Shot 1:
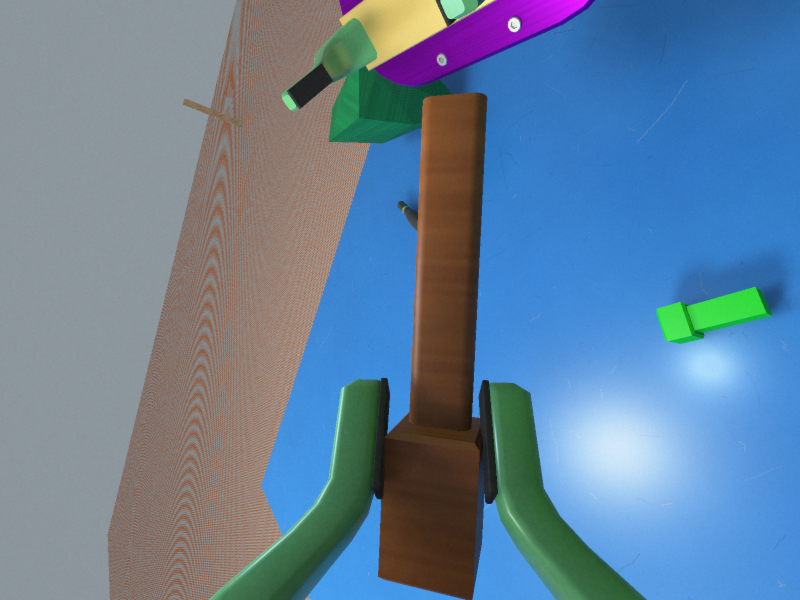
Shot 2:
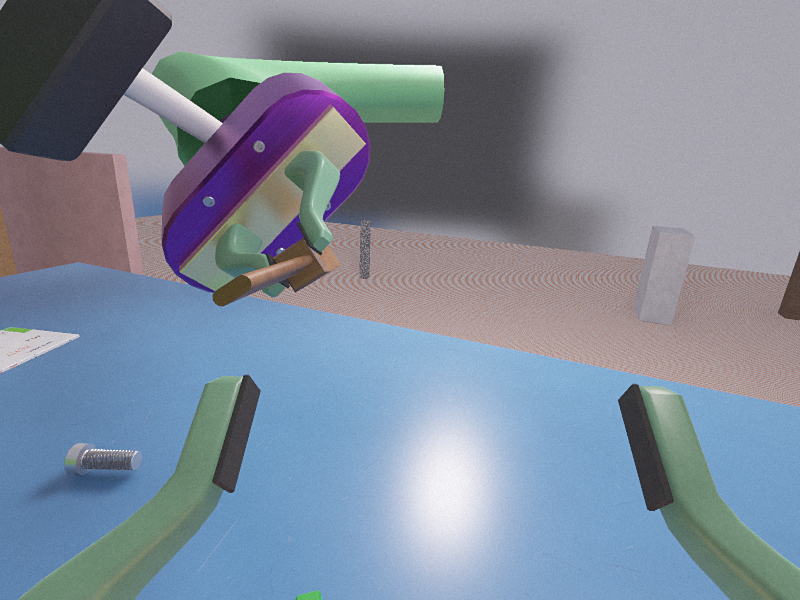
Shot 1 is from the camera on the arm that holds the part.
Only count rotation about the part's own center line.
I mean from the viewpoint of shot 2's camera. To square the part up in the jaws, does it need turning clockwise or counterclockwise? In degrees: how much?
counterclockwise, 12 deg
